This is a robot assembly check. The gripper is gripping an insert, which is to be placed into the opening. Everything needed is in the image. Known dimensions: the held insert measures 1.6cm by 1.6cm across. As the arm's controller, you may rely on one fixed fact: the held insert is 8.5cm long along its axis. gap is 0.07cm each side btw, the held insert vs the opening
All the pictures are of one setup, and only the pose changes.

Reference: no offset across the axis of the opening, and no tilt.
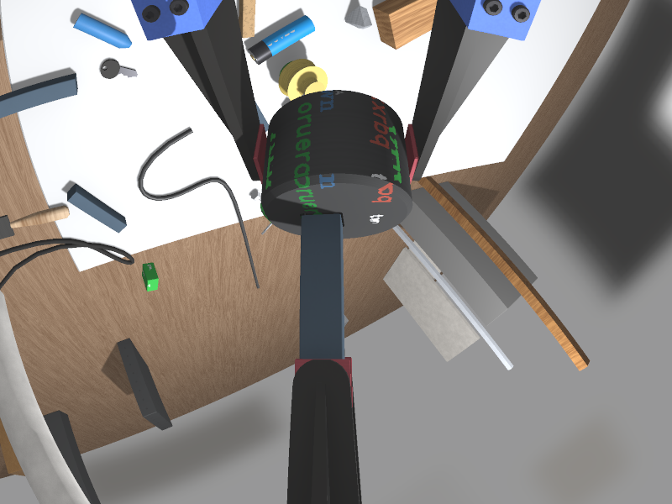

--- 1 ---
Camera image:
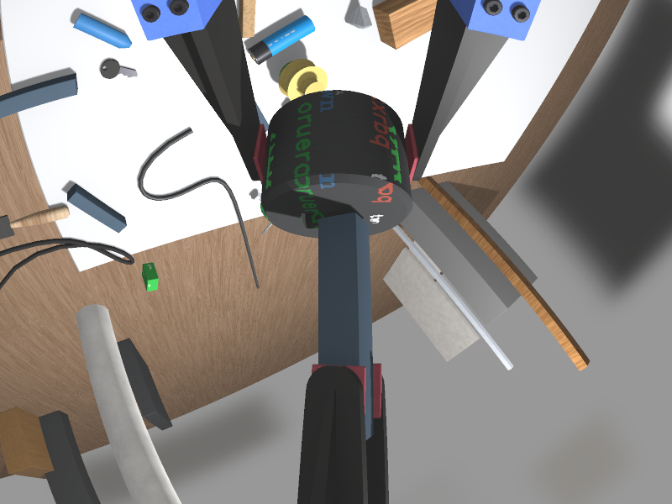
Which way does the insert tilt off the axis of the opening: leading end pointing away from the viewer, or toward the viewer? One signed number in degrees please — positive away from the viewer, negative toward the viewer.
0
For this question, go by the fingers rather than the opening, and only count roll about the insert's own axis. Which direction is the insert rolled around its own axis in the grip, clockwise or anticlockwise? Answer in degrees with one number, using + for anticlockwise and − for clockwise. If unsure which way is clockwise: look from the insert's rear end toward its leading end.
0
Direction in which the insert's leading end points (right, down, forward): [-0.01, -0.96, 0.28]
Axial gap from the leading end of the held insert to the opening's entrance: 2.7 mm

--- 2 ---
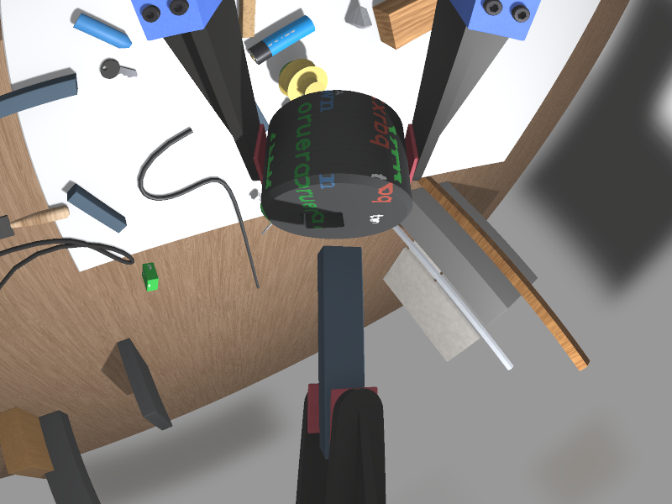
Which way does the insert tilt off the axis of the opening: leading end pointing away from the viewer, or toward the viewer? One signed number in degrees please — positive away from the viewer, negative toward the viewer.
-3
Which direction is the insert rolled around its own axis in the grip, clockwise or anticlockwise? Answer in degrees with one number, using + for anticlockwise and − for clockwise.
17
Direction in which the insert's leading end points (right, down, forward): [-0.01, -0.97, 0.23]
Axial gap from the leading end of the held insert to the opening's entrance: 12.4 mm

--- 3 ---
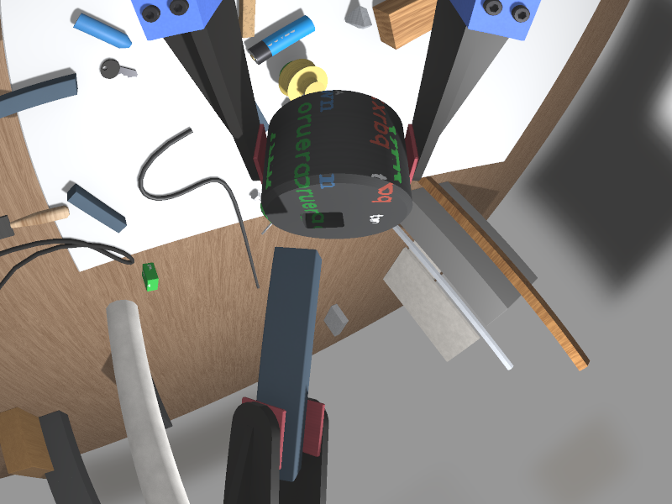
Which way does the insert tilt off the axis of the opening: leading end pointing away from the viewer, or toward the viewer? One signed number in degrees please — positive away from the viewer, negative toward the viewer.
-1
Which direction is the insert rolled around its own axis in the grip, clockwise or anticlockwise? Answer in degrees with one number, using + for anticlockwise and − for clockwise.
-28
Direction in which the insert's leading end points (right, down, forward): [0.09, -0.96, 0.26]
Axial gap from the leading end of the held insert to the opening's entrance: 16.8 mm

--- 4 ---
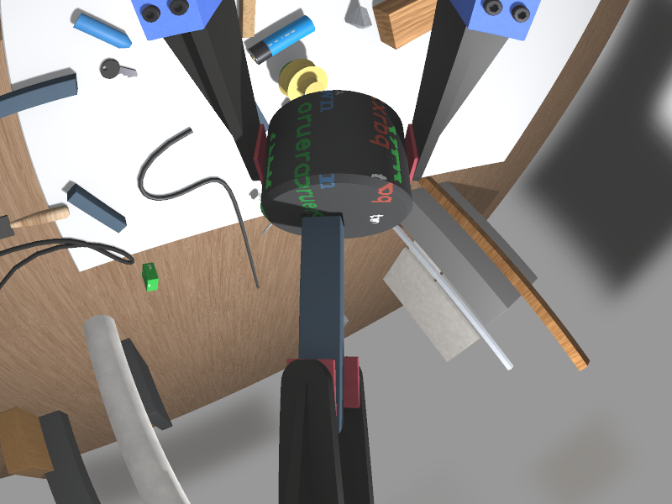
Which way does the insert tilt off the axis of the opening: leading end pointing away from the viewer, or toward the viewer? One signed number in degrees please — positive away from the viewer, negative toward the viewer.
-2
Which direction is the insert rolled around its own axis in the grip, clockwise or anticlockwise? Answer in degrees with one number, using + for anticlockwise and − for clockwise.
-20
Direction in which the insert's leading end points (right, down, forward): [0.00, -0.97, 0.25]
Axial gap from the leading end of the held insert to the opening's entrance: 0.5 mm

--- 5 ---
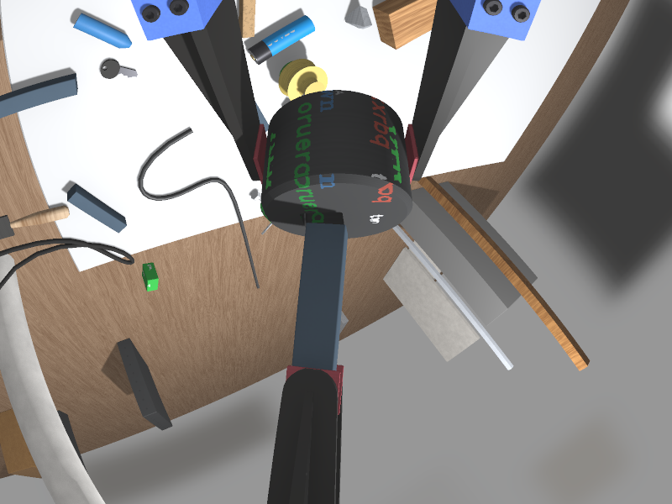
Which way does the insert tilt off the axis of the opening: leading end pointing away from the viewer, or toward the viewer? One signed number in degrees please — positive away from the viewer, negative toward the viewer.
-4
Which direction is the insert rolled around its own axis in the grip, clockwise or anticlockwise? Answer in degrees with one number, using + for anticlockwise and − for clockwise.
0
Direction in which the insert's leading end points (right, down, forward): [0.09, -0.97, 0.21]
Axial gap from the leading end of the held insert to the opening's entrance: 4.0 mm

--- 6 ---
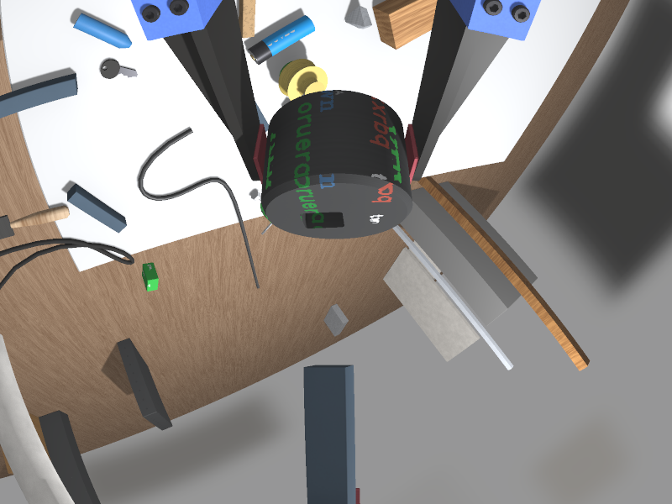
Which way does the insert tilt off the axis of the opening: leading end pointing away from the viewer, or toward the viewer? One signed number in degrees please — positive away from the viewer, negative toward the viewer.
0
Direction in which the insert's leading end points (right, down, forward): [-0.02, -0.96, 0.28]
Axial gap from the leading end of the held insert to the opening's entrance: 59.8 mm
